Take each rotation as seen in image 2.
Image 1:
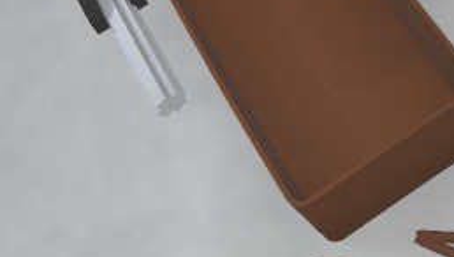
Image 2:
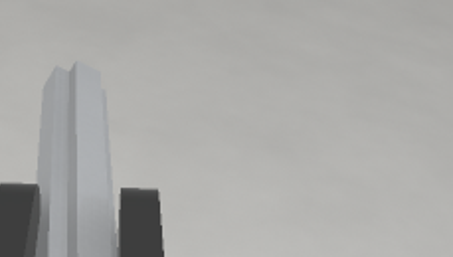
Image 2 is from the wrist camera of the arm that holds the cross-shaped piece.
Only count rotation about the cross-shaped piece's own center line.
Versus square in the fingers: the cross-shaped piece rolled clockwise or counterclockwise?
clockwise

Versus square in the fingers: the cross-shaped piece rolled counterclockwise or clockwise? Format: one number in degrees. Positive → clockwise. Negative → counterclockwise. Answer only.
28
